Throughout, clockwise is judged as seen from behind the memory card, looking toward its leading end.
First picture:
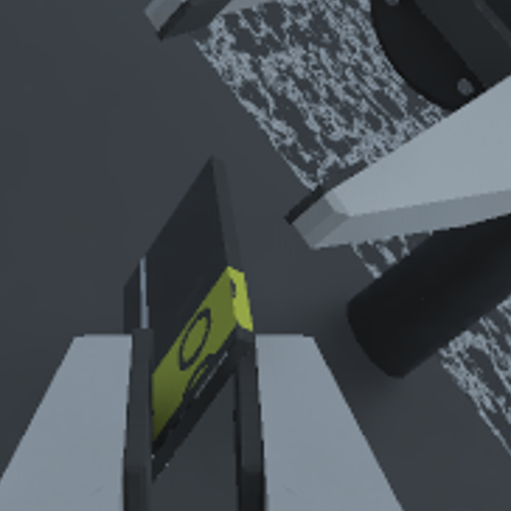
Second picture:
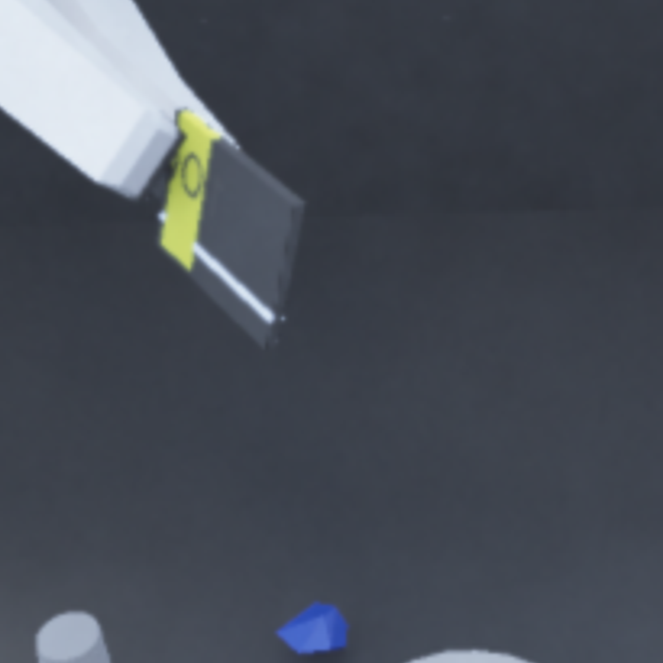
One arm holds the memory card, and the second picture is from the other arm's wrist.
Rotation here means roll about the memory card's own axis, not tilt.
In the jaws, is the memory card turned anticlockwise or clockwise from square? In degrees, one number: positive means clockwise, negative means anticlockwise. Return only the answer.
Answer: 30
